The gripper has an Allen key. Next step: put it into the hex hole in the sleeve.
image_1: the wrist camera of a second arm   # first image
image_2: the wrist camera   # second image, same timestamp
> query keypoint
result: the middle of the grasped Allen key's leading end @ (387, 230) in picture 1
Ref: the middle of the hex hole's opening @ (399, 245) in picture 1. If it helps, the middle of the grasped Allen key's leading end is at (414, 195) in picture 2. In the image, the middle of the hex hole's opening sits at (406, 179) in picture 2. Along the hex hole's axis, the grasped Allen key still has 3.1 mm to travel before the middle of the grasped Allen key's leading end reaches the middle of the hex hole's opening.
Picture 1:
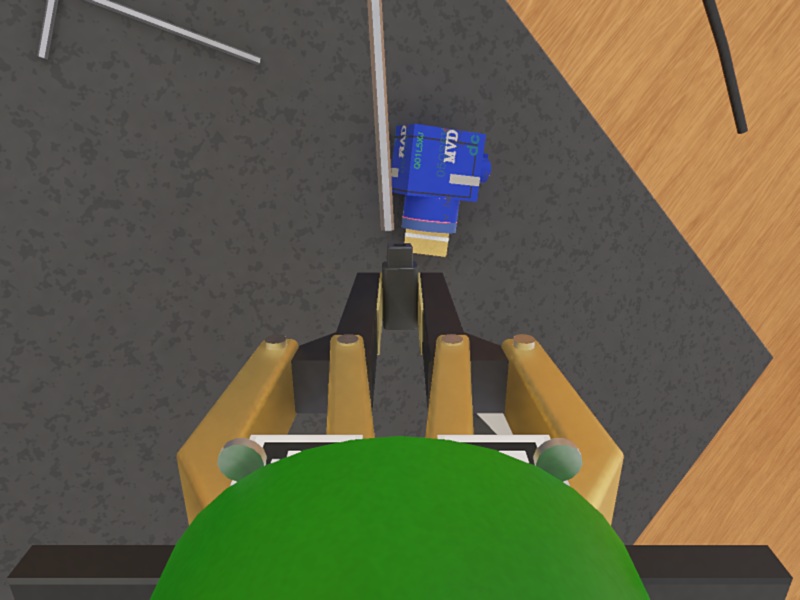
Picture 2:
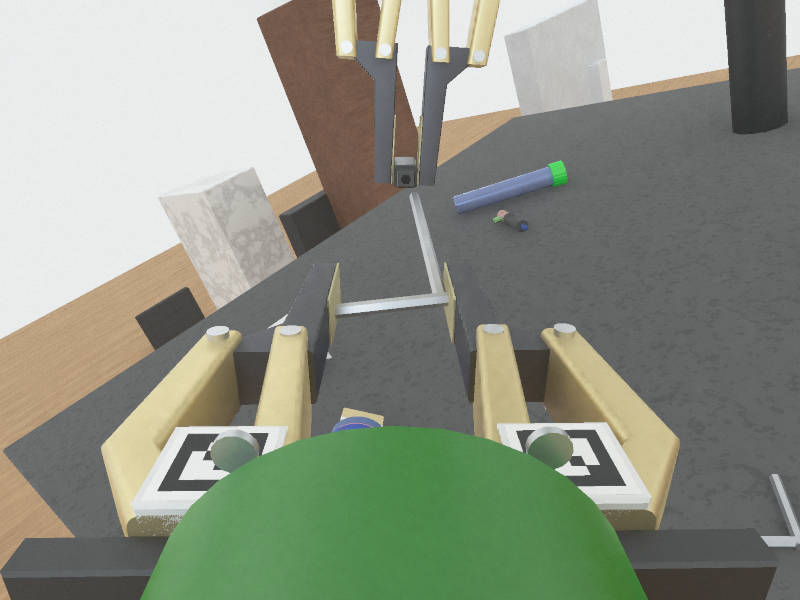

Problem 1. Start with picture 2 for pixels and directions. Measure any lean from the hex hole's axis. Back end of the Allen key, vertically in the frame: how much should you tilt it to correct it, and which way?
6°, up
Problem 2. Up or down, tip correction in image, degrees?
Down 6°
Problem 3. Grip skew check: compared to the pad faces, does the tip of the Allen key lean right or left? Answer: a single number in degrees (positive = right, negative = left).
-3
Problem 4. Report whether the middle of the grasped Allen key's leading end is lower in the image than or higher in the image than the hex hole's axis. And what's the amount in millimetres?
6 mm lower
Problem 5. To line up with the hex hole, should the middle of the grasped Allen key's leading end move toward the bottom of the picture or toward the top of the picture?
up
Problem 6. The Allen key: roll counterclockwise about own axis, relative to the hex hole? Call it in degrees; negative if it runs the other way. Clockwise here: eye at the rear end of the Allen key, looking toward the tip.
5
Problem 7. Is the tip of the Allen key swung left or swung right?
It's swung left.
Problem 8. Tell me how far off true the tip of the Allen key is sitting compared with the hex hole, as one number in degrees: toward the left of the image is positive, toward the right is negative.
2°
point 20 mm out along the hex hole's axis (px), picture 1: (399, 173)
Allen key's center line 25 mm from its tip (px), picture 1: (382, 142)
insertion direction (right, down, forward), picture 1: [0.01, 0.96, 0.29]
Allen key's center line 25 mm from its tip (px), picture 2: (420, 218)
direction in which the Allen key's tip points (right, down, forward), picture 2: [-0.07, -0.50, 0.86]
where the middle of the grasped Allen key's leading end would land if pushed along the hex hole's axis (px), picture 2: (413, 194)
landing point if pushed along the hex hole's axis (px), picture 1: (387, 241)
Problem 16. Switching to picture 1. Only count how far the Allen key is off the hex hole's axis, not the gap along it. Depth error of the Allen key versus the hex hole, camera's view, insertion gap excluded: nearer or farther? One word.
farther
